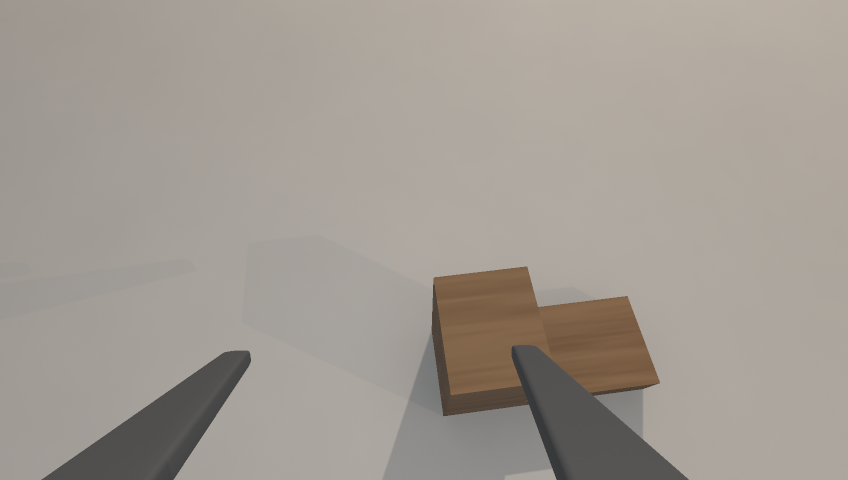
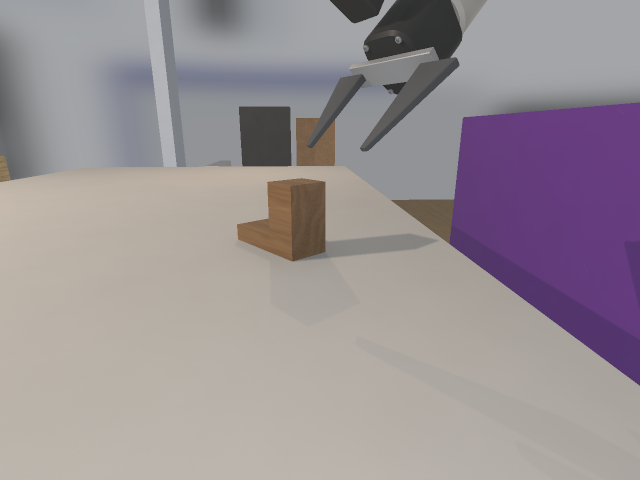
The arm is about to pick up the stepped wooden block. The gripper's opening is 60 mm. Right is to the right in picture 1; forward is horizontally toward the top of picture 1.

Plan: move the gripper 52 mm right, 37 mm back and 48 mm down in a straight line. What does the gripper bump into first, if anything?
Nothing
